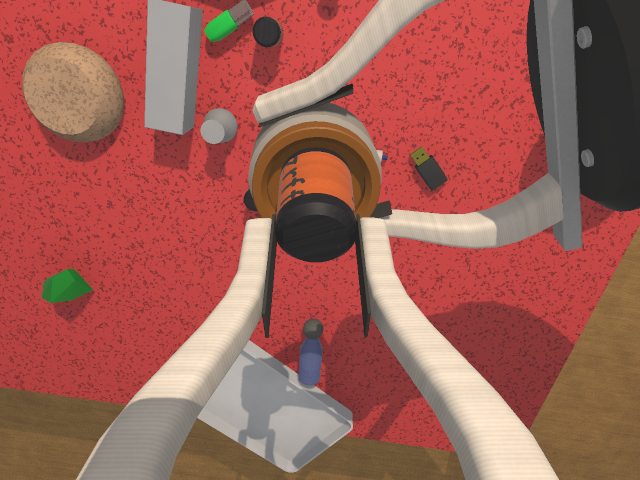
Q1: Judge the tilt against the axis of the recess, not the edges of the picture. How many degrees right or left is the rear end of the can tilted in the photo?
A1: 4° left.

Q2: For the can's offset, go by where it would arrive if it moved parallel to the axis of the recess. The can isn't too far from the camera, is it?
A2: No, it isn't.

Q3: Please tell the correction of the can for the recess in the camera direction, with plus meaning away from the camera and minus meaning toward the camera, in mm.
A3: +6 mm

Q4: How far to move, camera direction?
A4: 6 mm away from the camera.

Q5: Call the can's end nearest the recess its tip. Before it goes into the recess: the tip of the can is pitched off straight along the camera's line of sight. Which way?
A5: Toward the lens

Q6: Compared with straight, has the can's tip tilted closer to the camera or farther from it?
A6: Closer to the camera.
